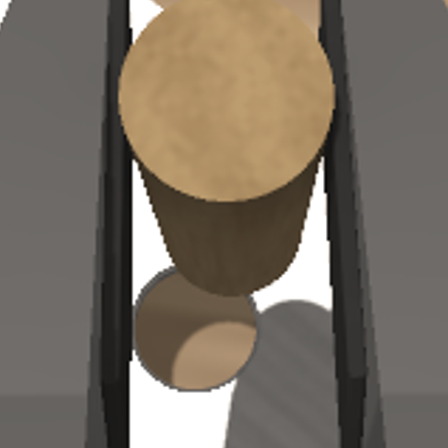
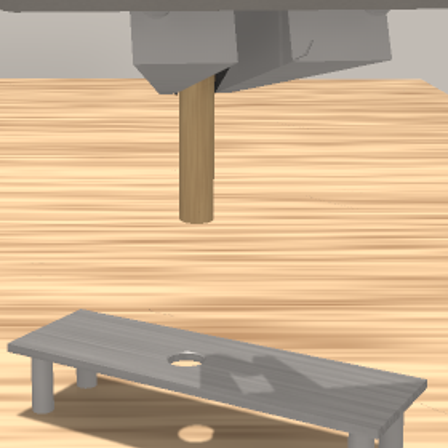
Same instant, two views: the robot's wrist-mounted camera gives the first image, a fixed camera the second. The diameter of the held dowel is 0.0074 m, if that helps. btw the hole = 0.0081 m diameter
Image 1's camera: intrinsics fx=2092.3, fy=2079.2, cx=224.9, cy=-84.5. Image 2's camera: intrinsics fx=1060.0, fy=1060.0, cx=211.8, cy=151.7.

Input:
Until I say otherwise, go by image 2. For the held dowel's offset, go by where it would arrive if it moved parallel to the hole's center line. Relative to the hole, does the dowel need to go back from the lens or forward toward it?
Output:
Forward toward the lens, 2 mm.

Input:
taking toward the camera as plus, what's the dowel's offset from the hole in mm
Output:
-2 mm

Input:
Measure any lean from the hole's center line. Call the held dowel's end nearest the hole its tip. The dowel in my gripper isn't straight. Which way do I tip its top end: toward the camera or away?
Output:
Away from the camera.

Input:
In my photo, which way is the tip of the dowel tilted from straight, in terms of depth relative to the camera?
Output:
Away from the camera
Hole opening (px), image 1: (194, 326)
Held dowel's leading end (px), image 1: (232, 225)
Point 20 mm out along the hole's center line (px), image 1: (187, 283)
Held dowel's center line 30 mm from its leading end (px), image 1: (228, 135)
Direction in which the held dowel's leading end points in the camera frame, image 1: [0.01, 0.26, 0.97]
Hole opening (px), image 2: (186, 358)
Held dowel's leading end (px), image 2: (196, 218)
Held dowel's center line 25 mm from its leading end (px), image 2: (197, 105)
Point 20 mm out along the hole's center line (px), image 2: (185, 271)
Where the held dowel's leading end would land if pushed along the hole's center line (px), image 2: (196, 355)
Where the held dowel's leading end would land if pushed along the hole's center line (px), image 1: (233, 304)

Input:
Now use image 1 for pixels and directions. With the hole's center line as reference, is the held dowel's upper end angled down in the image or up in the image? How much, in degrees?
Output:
Down, 3.0 degrees

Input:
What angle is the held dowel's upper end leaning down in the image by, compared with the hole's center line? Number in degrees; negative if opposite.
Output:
+3.0
